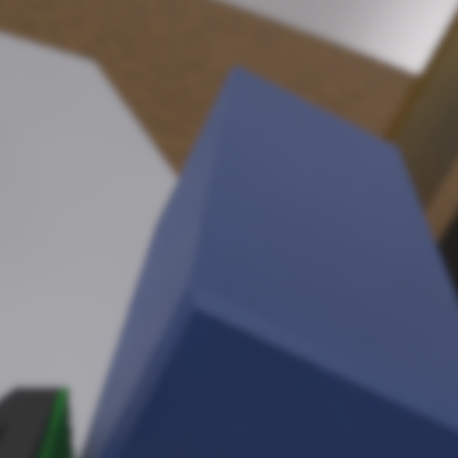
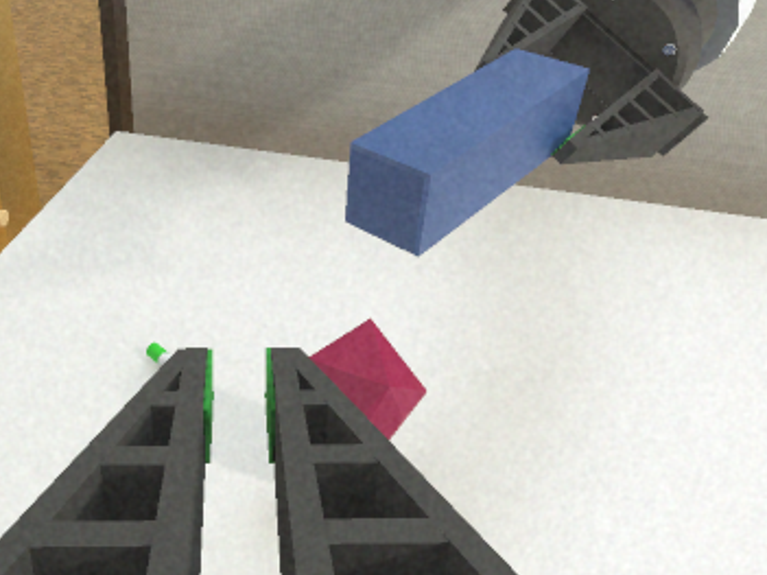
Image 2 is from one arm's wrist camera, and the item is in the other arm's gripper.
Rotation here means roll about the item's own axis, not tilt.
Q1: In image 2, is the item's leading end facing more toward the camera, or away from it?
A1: Toward
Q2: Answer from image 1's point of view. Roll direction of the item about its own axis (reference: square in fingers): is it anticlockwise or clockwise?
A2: Clockwise
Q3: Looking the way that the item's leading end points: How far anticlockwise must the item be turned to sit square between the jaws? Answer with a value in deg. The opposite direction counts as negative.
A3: 27
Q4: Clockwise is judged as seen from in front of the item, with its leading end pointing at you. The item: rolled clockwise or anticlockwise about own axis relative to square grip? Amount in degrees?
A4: 27 degrees anticlockwise
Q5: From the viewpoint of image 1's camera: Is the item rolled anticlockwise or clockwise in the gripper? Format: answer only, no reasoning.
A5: Clockwise
